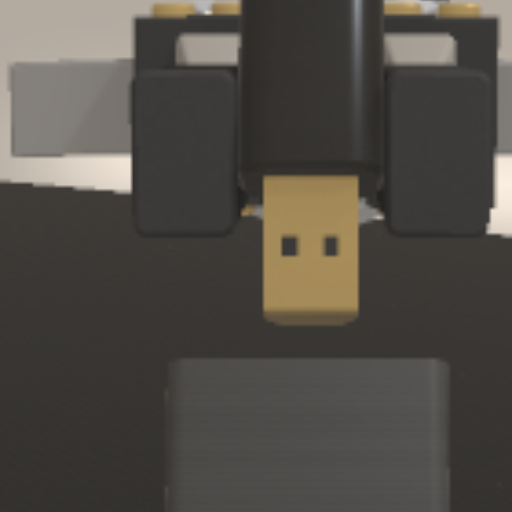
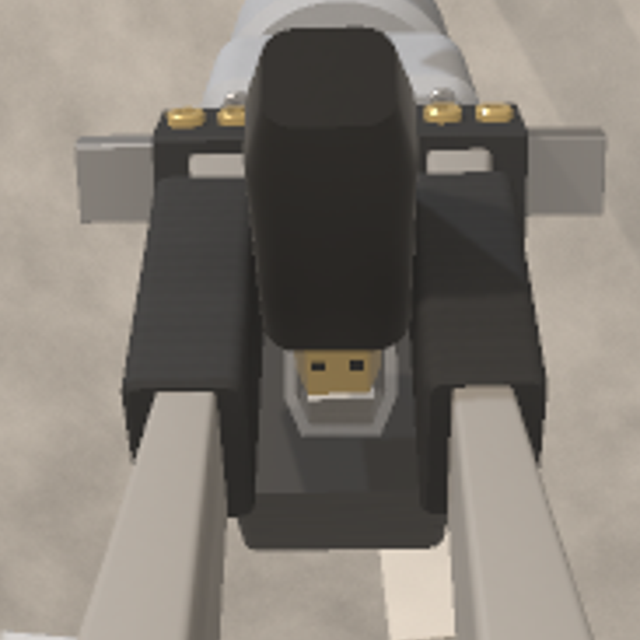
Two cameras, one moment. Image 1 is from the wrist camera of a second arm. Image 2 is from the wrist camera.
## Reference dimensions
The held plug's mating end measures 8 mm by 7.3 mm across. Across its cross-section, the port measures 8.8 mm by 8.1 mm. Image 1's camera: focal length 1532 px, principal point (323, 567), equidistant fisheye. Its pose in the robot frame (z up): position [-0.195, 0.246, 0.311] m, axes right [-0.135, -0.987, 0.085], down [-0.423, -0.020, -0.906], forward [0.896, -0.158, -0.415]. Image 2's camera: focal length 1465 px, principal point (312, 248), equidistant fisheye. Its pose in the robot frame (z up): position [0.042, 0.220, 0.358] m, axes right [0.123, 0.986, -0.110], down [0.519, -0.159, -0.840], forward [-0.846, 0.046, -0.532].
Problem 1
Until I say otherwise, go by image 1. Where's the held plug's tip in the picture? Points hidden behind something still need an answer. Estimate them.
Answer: (310, 319)
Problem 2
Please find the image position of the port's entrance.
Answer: (308, 391)
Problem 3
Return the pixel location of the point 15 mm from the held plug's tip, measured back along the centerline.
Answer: (311, 152)
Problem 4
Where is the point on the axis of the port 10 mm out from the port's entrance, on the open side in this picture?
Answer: (308, 279)
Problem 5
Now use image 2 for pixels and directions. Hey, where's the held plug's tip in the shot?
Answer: (338, 360)
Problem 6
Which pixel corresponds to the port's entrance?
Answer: (340, 385)
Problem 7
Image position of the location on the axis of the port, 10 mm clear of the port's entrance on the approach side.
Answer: (339, 347)
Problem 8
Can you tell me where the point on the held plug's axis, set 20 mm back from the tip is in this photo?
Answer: (334, 243)
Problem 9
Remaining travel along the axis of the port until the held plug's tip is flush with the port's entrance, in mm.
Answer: 6.4 mm
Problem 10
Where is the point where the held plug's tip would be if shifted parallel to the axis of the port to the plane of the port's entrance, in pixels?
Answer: (338, 384)
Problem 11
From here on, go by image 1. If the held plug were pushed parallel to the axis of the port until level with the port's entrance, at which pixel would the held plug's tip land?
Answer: (310, 390)
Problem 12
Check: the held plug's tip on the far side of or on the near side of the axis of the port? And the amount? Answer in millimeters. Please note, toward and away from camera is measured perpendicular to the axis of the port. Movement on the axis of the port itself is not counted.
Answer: 0.1 mm to the near side
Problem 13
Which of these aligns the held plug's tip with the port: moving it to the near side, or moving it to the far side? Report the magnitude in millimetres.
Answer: 0.1 mm to the far side
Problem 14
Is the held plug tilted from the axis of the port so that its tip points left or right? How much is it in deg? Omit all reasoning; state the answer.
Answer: 0°
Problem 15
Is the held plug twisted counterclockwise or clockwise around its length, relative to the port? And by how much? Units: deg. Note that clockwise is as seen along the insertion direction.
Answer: 0°
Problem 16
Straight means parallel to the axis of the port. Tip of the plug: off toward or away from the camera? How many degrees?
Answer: Away, 7°
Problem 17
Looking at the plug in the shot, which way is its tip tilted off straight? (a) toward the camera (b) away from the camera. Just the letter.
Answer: b
